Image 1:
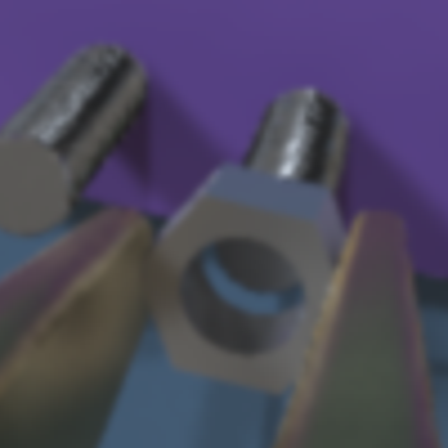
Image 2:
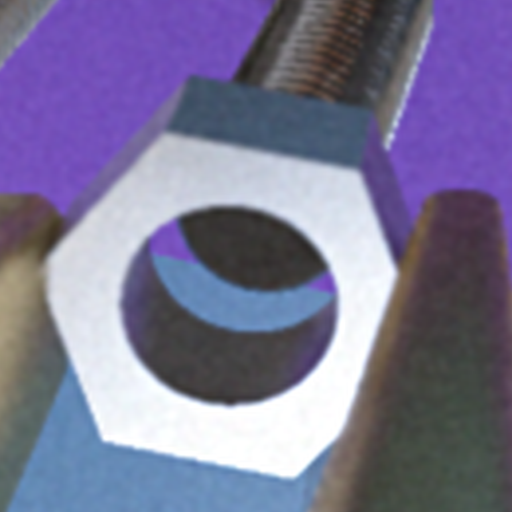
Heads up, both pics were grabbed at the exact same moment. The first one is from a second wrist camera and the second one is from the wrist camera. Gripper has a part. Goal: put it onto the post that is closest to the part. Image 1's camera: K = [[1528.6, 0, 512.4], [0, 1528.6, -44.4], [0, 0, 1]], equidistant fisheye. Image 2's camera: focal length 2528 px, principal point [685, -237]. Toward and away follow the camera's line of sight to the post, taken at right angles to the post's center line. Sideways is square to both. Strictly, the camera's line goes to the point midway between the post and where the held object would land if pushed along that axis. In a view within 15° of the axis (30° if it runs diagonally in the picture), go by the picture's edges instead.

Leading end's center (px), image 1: [261, 259]
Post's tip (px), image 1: [265, 245]
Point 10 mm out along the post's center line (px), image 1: [250, 289]
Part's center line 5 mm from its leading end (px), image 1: [250, 280]
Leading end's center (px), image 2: [252, 236]
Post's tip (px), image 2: [264, 210]
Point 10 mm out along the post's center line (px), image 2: [227, 290]
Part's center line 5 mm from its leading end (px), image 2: [239, 276]
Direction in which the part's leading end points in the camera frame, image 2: [-0.04, -0.22, 0.98]
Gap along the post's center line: 3 mm
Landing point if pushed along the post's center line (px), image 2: [264, 210]
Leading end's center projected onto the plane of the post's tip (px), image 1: [265, 245]
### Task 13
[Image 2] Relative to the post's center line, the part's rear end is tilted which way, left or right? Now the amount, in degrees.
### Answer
3.0° right
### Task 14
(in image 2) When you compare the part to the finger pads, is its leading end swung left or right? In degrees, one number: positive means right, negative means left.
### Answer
-1.9
